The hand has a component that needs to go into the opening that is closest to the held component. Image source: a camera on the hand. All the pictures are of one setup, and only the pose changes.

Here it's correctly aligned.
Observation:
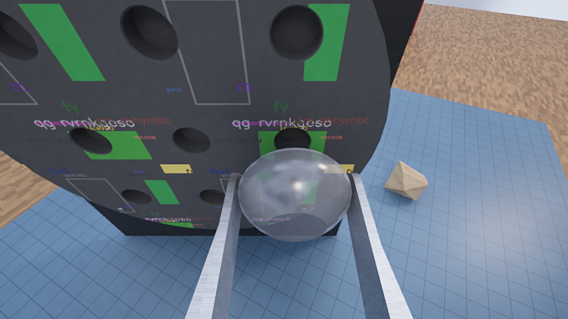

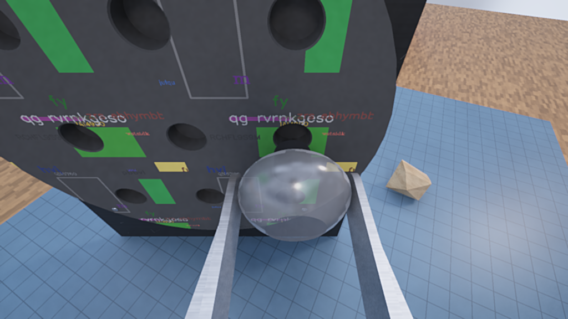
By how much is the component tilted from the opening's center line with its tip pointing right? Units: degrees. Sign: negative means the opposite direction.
-1
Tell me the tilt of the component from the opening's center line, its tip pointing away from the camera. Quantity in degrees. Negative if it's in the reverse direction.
-3
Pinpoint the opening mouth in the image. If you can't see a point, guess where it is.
(292, 138)

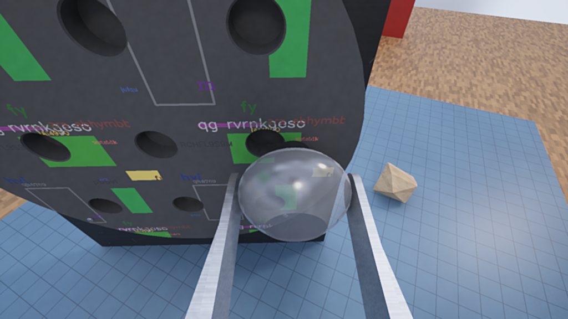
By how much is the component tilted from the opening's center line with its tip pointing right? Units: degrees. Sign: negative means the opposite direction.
+1
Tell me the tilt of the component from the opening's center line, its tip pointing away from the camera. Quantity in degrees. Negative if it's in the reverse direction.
-1
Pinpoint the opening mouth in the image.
(265, 144)

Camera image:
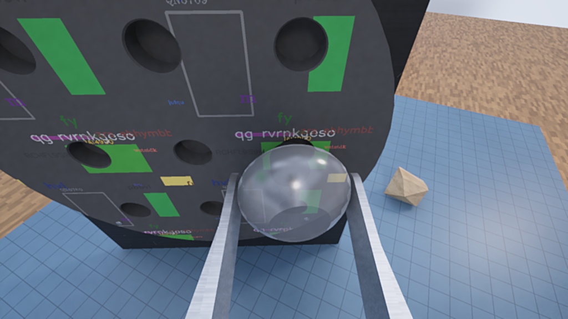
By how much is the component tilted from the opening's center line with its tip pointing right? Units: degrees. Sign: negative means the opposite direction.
-5
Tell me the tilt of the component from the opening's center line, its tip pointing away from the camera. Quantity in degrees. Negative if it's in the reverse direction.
+4
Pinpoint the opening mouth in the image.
(295, 152)

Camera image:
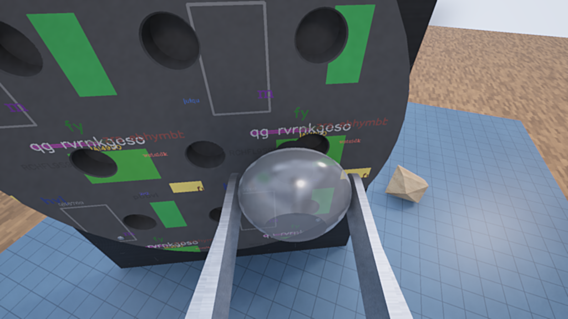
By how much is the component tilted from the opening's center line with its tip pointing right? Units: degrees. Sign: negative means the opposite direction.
+7
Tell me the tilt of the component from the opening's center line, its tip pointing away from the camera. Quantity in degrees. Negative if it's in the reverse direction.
-3
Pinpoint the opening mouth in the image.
(310, 148)

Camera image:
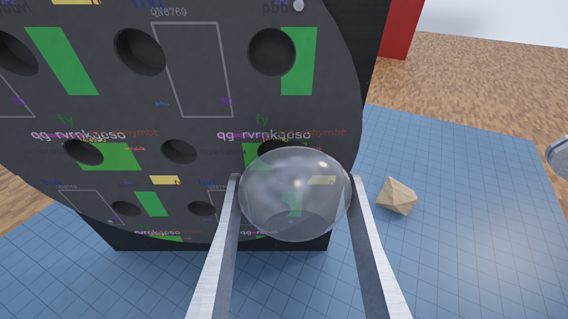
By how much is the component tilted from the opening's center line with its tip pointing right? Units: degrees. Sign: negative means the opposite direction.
0
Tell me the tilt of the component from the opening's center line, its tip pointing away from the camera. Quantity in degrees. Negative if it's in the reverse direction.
-2
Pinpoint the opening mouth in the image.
(275, 153)

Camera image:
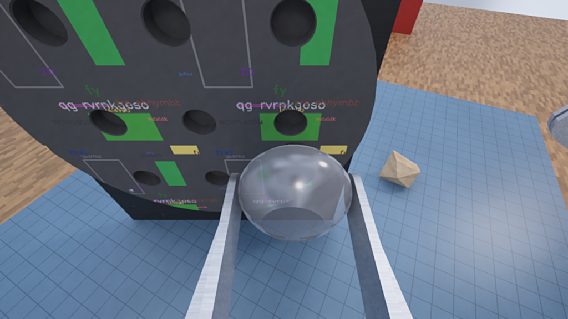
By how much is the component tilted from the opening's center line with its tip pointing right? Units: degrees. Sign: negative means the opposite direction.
+3
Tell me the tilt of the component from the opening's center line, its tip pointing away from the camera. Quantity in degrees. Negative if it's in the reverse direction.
+5
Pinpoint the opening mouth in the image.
(290, 123)
